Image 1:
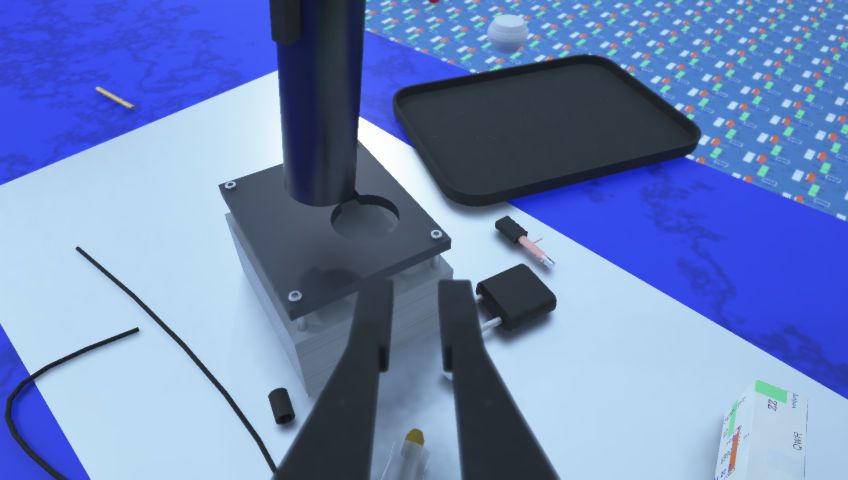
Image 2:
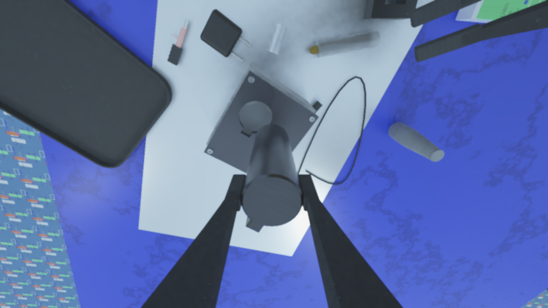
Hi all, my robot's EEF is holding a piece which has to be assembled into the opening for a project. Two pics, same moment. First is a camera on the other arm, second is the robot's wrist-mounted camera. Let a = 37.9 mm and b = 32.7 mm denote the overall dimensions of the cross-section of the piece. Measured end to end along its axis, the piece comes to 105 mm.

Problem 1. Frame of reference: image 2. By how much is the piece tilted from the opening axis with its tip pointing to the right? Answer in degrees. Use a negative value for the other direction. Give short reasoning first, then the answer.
Tip at (271, 140)
50 mm back along its center line: (271, 160)
If it were straight, that would be at (276, 166)
The difference has a component of 3.7 px to the left
At about 1.31 px/mm, that's 3.7 / 1.31 = 2.8 mm
Its rear end leans asin(2.8 / 50) = 3° that way, so its tip points to the right
So: 3
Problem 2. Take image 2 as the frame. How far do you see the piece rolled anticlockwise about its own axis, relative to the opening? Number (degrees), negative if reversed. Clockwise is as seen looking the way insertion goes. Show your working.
Across its tip, its midline runs from (258, 132) to (285, 147)
Matched to the opening, that would run from (258, 132) to (284, 147)
So it's rolled about 2° anticlockwise
So: 2
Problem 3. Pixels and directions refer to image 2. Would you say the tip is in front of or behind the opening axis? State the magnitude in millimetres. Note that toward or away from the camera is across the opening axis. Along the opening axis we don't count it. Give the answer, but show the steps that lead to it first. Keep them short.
Image 2: tip at (271, 140), opening at (255, 118)
Image 1: tip at (320, 185), opening at (365, 216)
Let g be the gap along the axis, d the offset away from image 2's camera, and s the offset to the right in image 2
s ≈ 14.5 mm
In image 2 it looks 20.8 mm out along the axis: 0.31 g + 0.95 d - 0.1 s = 20.8
In image 1 it looks 16.3 mm out along the axis: 0.74 g + 0.33 d - 0.59 s = 16.3
Solving: g = 27.1 mm, d = 14.6 mm
So: 14.6 mm behind
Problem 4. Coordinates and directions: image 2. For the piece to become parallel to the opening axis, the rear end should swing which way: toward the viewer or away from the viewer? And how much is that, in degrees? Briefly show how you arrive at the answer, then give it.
If it were straight, the piece would be seen about 24° from end-on
It's seen about 18° from end-on
Its rear end leans 24 - 18 = 6° toward the viewer, so its tip points away from the viewer
So: 6 degrees away
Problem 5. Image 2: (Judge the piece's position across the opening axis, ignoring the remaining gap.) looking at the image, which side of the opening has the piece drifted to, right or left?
right
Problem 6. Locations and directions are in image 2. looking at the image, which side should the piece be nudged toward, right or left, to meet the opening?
left
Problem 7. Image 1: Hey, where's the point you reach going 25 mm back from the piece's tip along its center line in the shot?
(320, 141)
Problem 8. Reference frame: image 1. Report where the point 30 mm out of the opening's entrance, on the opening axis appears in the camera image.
(361, 170)
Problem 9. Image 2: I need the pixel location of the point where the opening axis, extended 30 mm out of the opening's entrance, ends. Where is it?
(255, 128)
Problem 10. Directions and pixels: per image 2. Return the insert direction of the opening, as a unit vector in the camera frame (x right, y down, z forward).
[-0.06, -0.47, 0.88]
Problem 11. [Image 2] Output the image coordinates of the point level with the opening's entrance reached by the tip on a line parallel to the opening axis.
(270, 129)
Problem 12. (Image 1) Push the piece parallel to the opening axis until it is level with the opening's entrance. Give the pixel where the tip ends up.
(326, 227)
